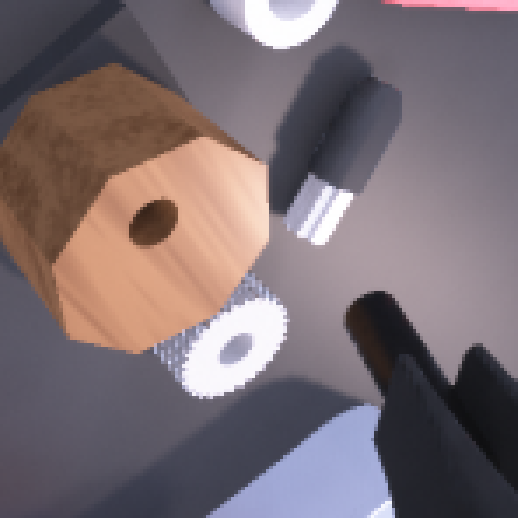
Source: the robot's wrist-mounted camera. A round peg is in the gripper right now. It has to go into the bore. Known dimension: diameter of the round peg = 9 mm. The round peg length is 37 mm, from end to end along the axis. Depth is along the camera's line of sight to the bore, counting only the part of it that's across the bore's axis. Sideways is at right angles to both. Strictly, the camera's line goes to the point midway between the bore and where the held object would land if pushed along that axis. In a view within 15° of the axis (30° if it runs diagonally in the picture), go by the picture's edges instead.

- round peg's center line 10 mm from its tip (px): [394, 353]
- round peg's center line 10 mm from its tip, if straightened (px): [412, 351]
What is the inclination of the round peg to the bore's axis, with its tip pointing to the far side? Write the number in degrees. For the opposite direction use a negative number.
+18
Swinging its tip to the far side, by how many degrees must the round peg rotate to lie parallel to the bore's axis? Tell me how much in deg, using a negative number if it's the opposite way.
-18
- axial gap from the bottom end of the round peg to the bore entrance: 33.2 mm
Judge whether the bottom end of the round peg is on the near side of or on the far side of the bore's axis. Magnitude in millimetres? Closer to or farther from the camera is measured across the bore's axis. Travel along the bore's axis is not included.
far side, 15.8 mm
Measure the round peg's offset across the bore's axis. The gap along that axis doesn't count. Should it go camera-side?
Yes.
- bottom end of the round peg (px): [370, 314]
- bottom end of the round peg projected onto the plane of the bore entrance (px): [250, 208]
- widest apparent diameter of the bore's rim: 58 px
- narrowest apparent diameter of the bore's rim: 39 px
